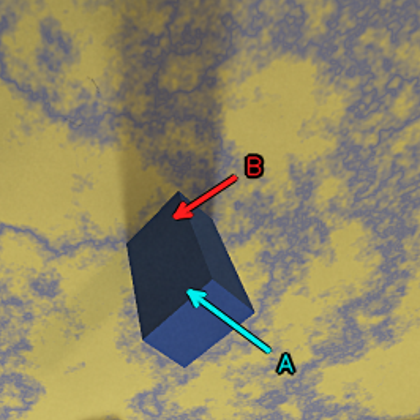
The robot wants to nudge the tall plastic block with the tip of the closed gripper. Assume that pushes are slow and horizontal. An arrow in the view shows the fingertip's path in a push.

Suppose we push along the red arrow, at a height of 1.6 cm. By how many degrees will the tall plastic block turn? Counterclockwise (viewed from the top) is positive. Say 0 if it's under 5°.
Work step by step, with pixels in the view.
The push goes from [234, 178] to [176, 216].
In the view, it goes mostly left.
The center of mass is at [181, 273]. Projected to the push's height, it's at [173, 247].
The push's line passes above the center of mass.
Pushing left, above the center of mass, turns it counterclockwise.
Answer: 37
